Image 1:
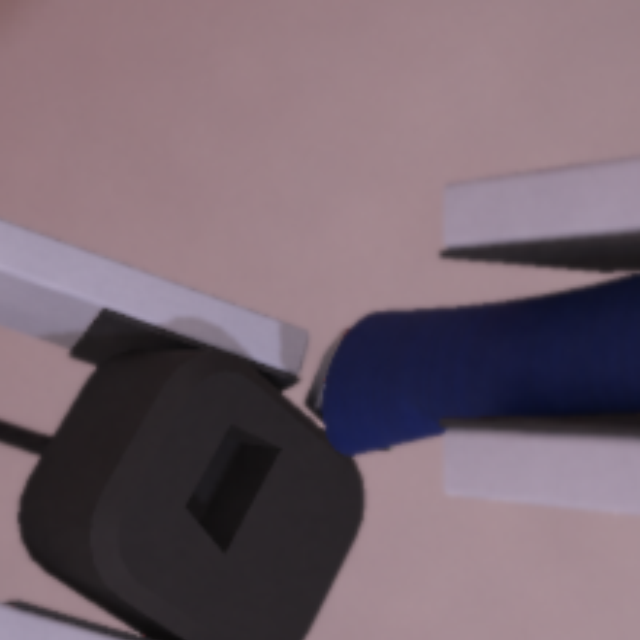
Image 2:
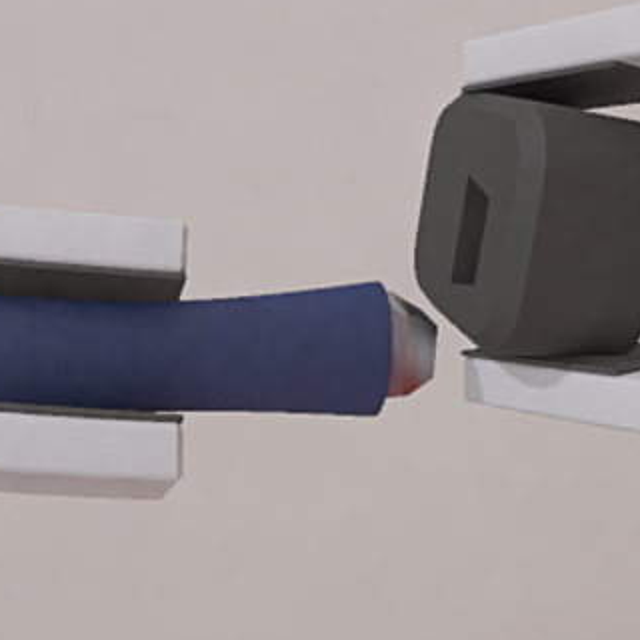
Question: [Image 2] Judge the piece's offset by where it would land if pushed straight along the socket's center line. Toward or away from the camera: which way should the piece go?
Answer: Toward the camera

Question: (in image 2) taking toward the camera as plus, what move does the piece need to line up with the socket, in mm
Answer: +7 mm

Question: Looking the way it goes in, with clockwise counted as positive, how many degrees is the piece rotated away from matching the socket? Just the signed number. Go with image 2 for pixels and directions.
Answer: -5

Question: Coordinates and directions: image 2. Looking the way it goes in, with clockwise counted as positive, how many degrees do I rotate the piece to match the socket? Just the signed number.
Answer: +5

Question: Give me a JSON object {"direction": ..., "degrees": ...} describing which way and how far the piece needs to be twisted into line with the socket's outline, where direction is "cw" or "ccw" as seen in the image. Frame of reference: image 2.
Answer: {"direction": "cw", "degrees": 5}

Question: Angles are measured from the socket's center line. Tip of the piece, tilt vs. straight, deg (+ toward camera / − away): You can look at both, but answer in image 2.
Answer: -7°

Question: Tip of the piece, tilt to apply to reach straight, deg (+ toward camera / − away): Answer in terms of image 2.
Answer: 7°

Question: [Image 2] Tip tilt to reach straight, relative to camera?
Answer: 7° toward the camera.

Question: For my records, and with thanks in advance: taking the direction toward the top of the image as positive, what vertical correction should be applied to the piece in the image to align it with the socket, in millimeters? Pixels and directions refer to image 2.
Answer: +12 mm

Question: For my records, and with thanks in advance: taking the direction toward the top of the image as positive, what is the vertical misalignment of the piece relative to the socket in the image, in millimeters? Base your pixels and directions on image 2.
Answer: -12 mm

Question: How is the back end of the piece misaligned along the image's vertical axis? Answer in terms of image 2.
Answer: Tilted down
